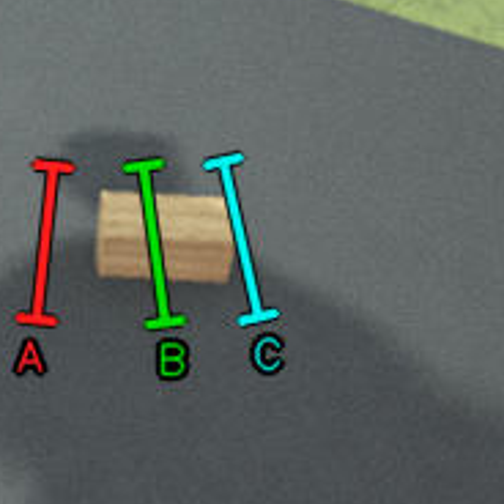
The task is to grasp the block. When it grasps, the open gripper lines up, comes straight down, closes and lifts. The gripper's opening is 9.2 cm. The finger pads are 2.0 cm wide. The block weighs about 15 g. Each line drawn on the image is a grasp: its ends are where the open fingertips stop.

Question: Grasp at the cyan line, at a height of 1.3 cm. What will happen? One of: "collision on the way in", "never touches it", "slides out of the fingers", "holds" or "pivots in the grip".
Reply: holds
